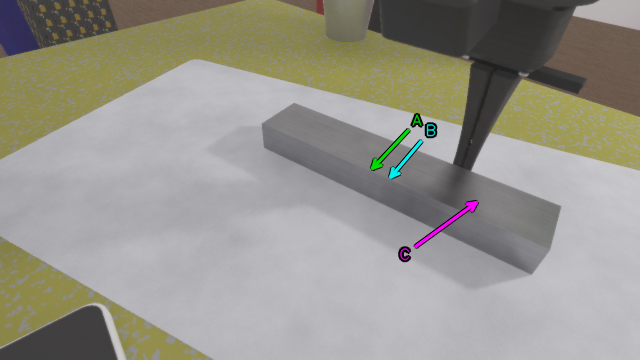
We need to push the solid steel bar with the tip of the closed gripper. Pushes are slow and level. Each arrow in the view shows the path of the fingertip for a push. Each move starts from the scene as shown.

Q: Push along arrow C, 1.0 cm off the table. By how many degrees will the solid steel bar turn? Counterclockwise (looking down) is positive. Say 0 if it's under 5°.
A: 16

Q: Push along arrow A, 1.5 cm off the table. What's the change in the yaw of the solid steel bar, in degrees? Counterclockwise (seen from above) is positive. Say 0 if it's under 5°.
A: 14
